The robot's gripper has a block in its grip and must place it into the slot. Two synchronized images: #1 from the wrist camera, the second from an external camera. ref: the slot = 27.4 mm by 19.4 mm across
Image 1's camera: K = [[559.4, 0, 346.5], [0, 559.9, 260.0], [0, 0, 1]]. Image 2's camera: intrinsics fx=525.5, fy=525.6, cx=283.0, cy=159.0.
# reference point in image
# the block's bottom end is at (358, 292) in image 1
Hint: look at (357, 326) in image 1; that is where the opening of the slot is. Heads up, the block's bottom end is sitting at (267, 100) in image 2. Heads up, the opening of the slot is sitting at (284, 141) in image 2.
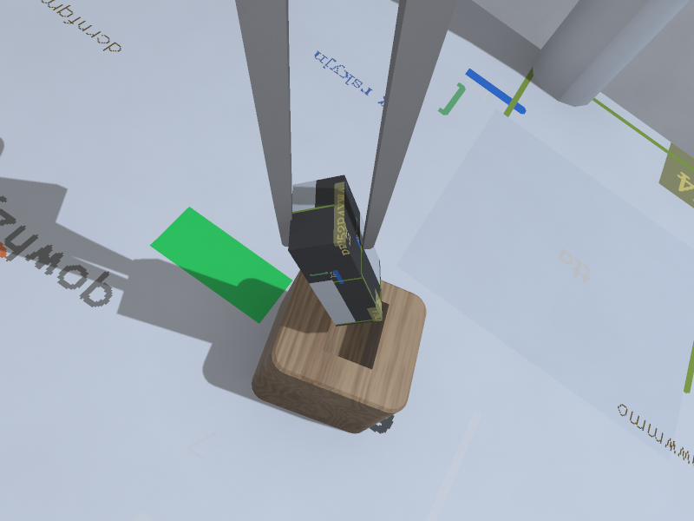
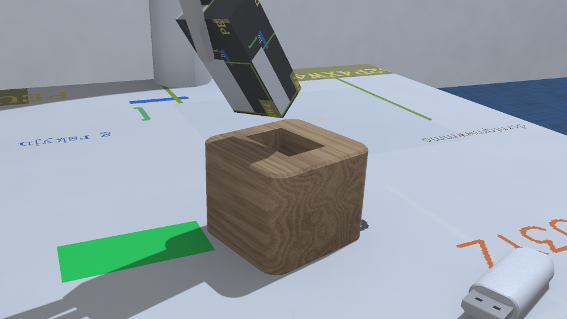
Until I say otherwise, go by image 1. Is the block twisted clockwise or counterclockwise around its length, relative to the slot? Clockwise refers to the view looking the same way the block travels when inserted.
counterclockwise
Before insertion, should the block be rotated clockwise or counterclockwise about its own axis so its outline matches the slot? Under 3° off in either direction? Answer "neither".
clockwise
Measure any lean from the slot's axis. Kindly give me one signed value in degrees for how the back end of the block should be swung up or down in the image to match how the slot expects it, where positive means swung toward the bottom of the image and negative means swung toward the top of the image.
+6°
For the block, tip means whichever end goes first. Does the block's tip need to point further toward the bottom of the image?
No
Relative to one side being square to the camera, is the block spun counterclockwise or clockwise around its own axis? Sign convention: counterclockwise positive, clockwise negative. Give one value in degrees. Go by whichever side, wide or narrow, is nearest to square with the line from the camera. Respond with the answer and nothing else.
-22
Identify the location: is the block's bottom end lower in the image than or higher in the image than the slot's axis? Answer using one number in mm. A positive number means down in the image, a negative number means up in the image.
-5
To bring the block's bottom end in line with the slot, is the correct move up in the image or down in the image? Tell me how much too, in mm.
5 mm down
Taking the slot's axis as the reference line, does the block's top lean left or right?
left
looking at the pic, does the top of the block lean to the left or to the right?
left
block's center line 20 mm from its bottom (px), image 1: (342, 261)
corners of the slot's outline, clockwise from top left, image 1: (342, 285), (389, 304), (372, 369), (322, 350)
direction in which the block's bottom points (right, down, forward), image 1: [0.27, 0.54, 0.80]
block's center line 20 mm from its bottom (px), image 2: (245, 61)
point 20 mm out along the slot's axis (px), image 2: (286, 93)
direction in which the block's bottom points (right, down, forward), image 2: [0.37, 0.62, 0.69]
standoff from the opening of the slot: 17 mm
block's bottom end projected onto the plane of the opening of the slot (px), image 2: (266, 142)
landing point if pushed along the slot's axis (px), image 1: (343, 311)
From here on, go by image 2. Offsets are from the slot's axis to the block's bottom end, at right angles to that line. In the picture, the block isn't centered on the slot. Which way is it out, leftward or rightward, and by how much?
Leftward, 7 mm
